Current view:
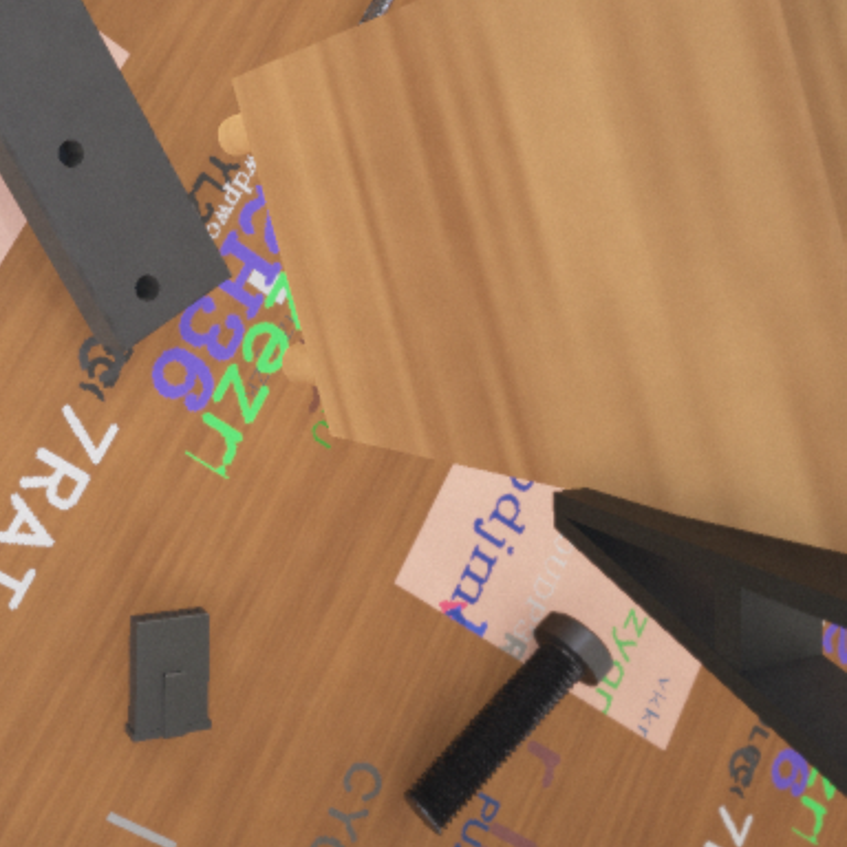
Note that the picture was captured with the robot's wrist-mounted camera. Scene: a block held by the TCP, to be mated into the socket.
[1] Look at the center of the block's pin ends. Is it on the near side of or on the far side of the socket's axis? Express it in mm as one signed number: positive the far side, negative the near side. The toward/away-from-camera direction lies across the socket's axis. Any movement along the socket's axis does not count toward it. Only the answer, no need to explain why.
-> -2.0
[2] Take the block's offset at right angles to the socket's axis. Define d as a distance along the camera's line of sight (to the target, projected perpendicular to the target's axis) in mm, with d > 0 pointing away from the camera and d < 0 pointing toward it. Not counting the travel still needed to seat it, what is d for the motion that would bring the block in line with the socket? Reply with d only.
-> 2.0
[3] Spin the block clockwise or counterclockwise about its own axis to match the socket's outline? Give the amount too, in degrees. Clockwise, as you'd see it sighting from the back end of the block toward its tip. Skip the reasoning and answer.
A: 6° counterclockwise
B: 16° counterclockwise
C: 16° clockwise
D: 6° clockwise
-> B
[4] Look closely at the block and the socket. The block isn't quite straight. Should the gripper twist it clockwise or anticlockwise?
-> anticlockwise
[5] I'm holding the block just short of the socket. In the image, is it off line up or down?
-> down
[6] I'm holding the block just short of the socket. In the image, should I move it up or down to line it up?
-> up
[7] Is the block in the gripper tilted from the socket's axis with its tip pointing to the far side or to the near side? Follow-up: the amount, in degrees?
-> Near side, 3°
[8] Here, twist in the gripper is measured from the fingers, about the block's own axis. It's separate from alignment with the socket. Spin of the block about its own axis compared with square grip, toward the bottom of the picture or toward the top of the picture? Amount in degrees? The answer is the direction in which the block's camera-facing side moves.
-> Down, 15°
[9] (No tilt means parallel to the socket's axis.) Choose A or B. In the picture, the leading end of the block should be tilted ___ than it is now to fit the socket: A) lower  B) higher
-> B
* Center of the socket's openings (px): (109, 221)
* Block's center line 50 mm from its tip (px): (568, 224)
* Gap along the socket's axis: 66.6 mm
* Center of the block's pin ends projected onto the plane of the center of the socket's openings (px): (100, 240)
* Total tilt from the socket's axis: 5°
